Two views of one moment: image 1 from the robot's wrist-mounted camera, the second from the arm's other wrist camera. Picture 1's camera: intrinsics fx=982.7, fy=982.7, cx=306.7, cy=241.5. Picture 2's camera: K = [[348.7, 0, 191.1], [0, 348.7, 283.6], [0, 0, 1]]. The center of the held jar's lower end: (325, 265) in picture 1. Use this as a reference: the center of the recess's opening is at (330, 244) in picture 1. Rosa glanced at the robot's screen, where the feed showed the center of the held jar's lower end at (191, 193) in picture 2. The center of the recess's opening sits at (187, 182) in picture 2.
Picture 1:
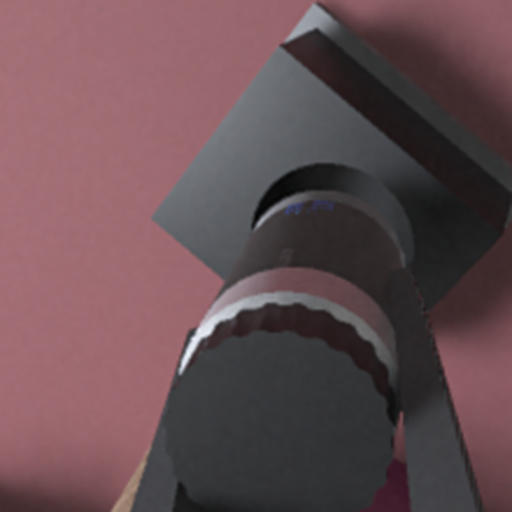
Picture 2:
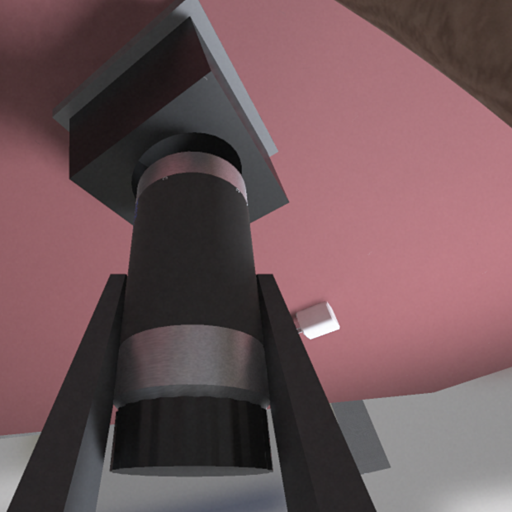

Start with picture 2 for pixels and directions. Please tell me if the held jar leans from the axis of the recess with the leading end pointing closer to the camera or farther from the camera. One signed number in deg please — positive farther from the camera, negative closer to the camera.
2
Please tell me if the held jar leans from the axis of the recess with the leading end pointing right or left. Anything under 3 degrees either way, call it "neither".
right
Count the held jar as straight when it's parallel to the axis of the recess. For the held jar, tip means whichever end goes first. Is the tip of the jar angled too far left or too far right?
Too far right
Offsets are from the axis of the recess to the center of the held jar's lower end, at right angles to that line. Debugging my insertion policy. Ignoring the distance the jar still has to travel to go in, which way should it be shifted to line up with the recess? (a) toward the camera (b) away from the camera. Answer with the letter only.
b
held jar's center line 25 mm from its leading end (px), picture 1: (315, 302)
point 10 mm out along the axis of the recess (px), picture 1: (319, 258)
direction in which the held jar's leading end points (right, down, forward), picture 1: [0.10, -0.28, 0.95]
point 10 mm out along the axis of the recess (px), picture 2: (192, 202)
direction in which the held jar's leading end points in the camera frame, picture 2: [0.00, -0.85, 0.52]
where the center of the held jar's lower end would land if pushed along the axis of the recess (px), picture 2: (187, 177)
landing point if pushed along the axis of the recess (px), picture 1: (333, 253)
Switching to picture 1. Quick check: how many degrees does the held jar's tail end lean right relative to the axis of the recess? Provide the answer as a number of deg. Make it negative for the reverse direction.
10
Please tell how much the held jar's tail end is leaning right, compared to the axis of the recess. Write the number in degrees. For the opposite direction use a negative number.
10
